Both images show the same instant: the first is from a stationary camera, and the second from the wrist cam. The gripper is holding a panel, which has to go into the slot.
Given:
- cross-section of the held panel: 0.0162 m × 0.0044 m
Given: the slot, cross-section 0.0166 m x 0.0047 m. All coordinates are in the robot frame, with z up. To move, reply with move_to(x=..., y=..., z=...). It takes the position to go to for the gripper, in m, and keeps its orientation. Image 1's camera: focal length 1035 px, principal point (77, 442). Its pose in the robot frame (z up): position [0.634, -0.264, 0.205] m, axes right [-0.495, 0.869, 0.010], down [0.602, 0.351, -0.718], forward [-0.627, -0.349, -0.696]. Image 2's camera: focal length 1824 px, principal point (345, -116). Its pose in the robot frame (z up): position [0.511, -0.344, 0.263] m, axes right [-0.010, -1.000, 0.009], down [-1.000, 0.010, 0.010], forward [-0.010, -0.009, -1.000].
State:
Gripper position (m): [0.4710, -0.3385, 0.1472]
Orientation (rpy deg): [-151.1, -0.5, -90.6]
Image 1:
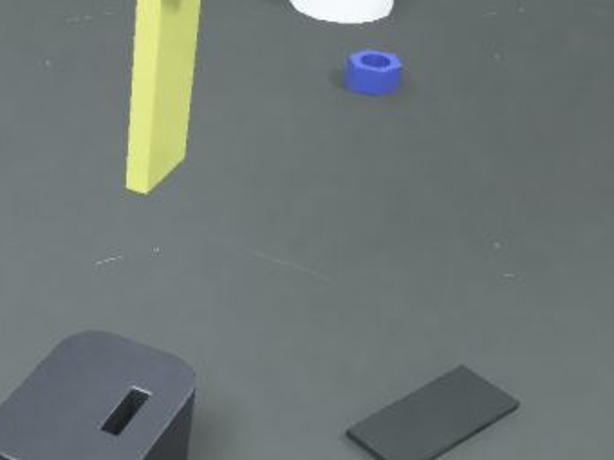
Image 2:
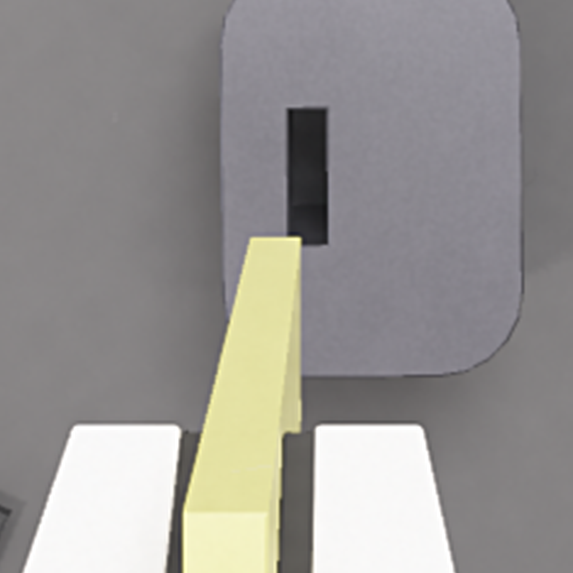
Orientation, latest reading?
[-151.1, -0.5, -90.6]
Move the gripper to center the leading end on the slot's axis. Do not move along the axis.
move_to(x=0.4740, y=-0.3407, z=0.1472)
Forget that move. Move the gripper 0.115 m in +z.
move_to(x=0.4710, y=-0.3385, z=0.2622)
